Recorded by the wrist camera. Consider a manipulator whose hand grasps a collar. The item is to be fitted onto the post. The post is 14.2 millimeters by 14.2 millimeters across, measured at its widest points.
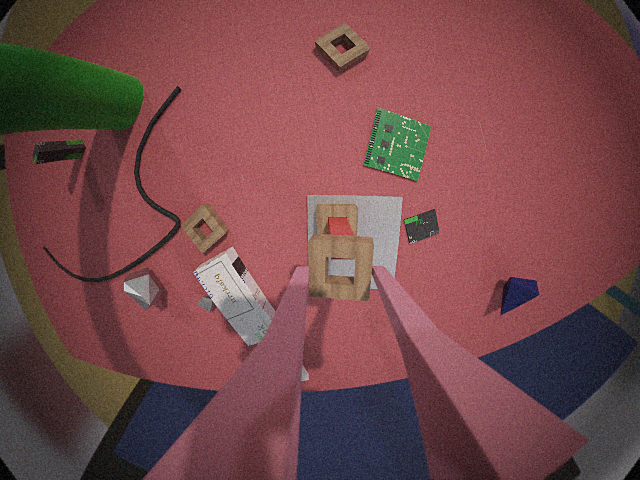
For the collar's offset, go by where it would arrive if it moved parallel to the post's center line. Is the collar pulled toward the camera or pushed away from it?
pushed
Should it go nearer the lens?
Yes
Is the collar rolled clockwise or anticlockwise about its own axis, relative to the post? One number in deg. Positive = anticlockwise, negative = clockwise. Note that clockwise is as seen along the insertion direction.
0
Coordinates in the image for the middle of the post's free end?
[343, 249]
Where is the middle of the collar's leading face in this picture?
[341, 263]
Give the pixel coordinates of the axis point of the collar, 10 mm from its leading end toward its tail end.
[339, 271]
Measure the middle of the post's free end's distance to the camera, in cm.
14.3 cm
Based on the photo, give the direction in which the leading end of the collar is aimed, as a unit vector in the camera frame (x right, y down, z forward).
[0.19, -0.30, 0.94]
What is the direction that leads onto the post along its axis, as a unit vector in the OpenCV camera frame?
[0.00, -0.31, 0.95]
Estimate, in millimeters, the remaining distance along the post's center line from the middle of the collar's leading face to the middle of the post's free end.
10.9 mm
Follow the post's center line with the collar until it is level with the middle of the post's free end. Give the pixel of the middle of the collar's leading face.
[340, 256]
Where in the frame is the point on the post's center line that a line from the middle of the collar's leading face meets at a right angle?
[345, 256]
